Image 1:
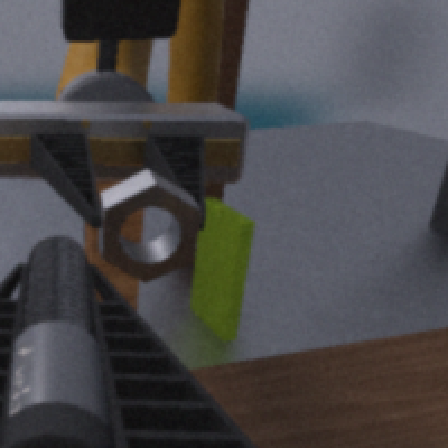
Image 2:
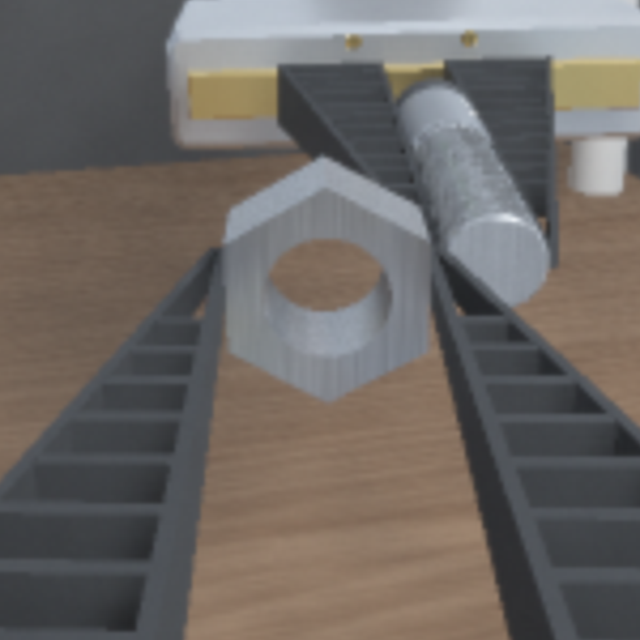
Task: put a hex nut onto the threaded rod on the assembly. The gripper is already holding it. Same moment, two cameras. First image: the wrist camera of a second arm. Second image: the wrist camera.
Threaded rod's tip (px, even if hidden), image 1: (57,261)
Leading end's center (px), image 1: (150,235)
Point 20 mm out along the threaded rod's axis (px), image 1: (57,239)
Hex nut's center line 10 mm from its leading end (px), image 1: (146,225)
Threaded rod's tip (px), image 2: (495,265)
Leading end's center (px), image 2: (324,258)
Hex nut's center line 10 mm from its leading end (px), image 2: (325,281)
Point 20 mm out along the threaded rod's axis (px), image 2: (517,315)
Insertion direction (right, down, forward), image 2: [0.08, -0.33, 0.94]
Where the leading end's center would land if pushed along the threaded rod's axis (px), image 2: (322,235)
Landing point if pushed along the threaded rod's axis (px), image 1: (155,246)
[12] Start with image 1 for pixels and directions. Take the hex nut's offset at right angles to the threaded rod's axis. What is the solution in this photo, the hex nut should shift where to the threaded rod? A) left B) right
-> A
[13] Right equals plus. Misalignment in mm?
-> 31.7 mm
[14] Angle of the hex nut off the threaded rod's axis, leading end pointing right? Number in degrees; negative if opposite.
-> 0
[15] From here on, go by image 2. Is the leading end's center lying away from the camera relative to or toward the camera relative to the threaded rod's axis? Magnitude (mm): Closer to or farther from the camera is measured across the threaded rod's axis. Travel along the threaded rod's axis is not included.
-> 13.4 mm toward
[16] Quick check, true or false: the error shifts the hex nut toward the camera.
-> True
